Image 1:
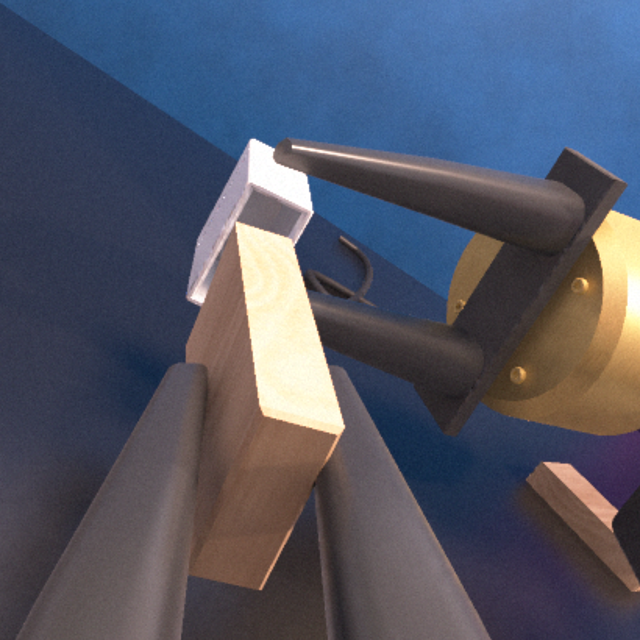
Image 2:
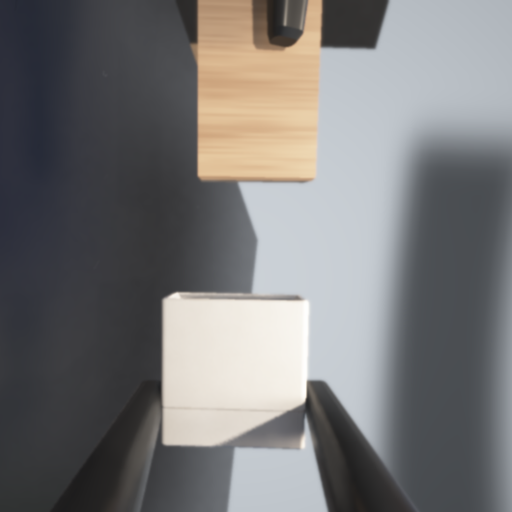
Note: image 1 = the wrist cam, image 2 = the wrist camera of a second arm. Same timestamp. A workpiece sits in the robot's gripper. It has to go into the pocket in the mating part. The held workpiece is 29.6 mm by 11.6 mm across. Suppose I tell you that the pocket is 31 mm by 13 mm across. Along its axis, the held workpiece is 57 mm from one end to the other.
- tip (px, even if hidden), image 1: [236, 292]
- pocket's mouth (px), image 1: [247, 256]
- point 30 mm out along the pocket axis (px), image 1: [245, 317]
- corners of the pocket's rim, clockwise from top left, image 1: [253, 190], [302, 214], [242, 317], [196, 296]
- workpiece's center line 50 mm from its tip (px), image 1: [256, 471]
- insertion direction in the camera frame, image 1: [0.03, -0.34, 0.94]
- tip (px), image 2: [254, 181]
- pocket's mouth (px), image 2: [235, 296]
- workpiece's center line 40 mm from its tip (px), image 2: [257, 18]
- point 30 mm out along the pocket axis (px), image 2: [237, 179]
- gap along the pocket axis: 30.2 mm
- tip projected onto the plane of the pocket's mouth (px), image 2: [252, 295]
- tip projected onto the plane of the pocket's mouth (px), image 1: [240, 233]
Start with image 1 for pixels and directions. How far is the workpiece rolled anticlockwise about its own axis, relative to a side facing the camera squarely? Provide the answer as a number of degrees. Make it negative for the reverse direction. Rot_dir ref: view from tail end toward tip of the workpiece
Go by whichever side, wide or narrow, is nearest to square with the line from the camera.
-25.8
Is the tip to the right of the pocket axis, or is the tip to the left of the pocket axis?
left
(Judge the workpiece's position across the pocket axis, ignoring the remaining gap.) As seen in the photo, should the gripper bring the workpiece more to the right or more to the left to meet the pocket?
It should bring it more to the right.
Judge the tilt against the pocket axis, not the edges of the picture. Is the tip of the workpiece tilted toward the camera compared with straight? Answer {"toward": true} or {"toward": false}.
{"toward": true}
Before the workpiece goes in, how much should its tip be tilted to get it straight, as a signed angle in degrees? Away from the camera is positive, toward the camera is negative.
+2.3°
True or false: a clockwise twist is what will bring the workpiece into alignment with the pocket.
True
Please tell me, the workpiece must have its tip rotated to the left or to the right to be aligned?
To the right.
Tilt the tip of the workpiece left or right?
Right
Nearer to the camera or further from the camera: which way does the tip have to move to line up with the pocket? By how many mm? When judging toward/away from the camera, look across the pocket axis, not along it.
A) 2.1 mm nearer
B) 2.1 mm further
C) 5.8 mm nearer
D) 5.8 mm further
D
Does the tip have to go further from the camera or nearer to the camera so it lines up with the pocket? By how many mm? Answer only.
further, 5.8 mm
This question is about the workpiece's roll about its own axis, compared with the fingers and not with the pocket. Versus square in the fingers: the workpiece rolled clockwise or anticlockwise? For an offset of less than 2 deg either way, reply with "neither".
clockwise
